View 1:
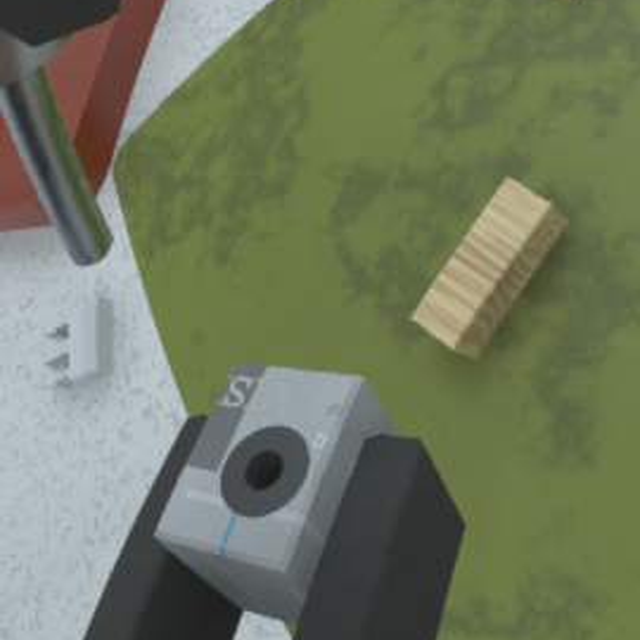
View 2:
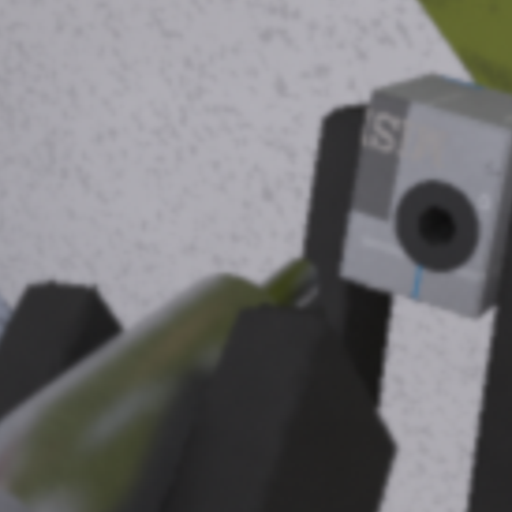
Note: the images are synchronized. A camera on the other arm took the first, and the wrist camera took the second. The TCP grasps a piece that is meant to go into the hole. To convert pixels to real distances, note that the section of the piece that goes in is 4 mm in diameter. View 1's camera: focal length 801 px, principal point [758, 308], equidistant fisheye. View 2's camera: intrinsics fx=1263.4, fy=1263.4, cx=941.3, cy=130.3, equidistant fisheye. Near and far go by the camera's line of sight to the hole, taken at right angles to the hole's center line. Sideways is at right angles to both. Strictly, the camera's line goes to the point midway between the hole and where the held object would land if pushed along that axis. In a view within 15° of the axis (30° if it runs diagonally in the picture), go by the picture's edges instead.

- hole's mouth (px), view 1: [263, 470]
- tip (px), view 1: [94, 253]
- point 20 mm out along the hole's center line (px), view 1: [159, 338]
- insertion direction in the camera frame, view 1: [0.00, 0.67, 0.74]
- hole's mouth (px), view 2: [436, 226]
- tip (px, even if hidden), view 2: [301, 277]
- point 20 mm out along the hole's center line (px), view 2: [362, 270]
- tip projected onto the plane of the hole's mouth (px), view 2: [418, 213]
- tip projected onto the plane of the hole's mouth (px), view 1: [249, 459]
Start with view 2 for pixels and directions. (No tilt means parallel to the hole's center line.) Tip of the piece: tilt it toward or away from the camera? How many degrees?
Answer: Toward, 7.6°
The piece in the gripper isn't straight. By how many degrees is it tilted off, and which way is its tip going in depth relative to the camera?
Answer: 7.6°, tip away from the camera
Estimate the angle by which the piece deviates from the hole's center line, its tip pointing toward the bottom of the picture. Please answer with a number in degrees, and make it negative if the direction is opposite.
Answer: -4.7
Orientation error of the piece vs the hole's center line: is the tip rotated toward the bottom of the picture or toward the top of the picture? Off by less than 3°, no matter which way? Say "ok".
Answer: up
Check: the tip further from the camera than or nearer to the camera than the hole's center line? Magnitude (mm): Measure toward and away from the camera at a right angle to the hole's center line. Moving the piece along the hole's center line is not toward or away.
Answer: further, 1 mm
